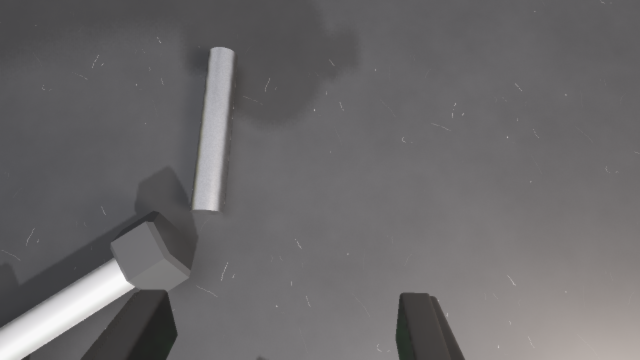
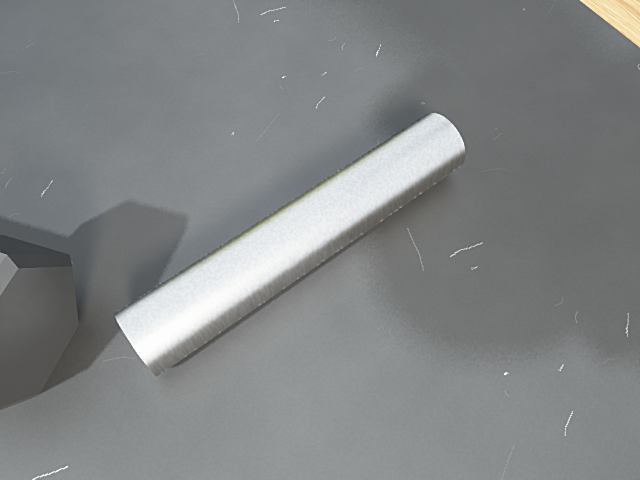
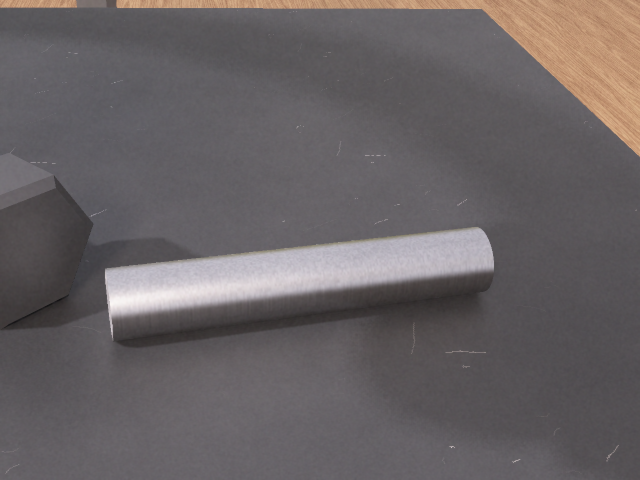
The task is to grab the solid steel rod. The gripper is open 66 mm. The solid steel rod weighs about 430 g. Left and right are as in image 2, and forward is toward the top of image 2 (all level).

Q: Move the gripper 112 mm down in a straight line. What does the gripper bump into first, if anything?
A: Nothing
